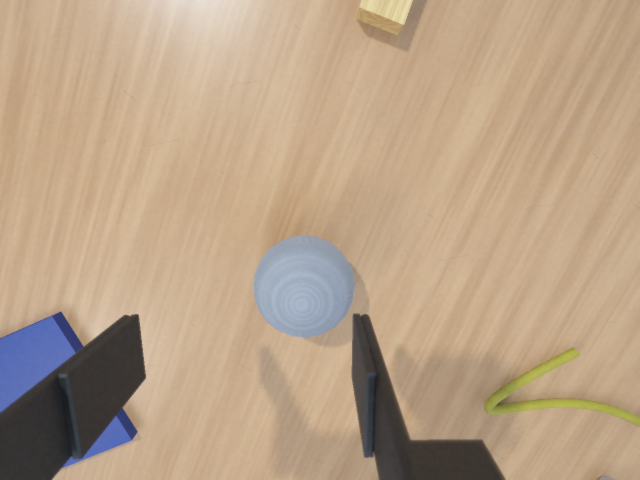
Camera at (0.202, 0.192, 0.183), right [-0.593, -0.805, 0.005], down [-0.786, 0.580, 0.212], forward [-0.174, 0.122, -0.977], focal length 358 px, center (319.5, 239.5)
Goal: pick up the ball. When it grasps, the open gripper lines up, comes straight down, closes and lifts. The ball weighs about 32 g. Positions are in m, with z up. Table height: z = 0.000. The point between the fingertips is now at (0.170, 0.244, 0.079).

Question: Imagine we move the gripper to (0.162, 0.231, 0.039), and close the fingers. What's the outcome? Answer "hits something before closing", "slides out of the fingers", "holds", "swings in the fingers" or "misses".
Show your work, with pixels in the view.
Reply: Open fingertips: (223, 295) and (378, 295)
Their height above the table: 0.039 m
Way in: clear.
The fingers overlap it by 0.008 m from their tips.
They meet a corner or a slope.
That's too steep for friction to hold.
Answer: slides out of the fingers
